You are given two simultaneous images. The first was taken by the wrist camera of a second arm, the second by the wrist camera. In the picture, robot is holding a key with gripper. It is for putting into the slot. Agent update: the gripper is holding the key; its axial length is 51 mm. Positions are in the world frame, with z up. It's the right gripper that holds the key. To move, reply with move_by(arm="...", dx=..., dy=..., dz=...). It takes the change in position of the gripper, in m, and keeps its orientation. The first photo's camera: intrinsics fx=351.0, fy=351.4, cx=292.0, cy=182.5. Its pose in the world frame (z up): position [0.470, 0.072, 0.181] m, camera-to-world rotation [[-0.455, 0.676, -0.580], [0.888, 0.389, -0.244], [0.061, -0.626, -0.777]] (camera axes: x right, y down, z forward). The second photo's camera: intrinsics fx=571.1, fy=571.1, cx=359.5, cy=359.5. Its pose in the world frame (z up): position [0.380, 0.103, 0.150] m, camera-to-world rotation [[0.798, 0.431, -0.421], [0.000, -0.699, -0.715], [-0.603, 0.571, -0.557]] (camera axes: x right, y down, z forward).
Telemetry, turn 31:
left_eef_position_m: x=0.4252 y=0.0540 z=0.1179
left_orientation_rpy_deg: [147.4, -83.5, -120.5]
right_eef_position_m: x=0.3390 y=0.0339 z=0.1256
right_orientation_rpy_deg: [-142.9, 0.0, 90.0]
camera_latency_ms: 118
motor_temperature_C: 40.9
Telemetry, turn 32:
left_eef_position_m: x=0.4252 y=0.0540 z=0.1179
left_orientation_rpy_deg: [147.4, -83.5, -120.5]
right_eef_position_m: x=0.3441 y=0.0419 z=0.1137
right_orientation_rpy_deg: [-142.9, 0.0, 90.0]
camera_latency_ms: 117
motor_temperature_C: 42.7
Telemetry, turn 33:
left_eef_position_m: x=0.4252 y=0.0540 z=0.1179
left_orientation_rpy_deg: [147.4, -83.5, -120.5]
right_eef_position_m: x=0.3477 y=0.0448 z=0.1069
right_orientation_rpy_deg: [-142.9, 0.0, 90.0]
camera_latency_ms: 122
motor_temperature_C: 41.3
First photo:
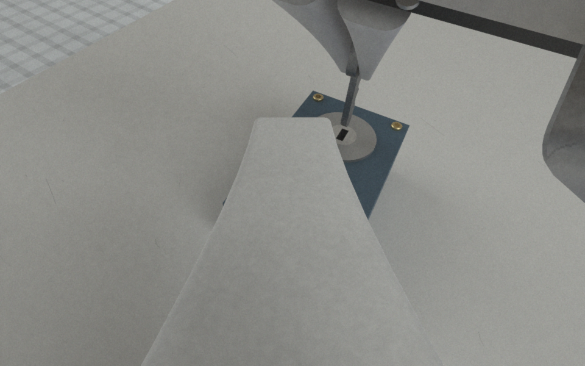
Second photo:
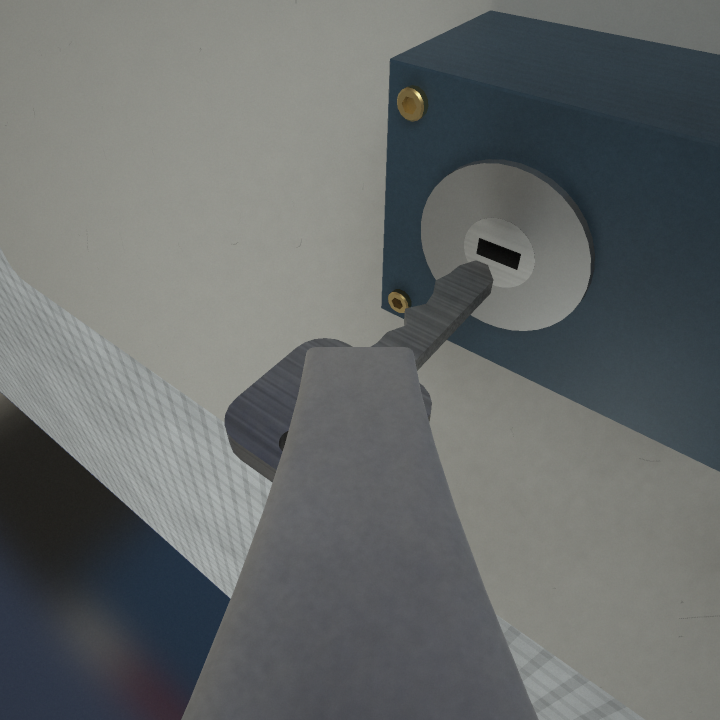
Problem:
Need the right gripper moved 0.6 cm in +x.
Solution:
move_by(arm="right", dx=0.0060, dy=0.0000, dz=0.0000)
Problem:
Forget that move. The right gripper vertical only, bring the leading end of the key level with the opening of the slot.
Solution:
move_by(arm="right", dx=0.0000, dy=0.0000, dz=-0.0060)
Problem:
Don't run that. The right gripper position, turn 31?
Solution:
x=0.3390 y=0.0339 z=0.1256
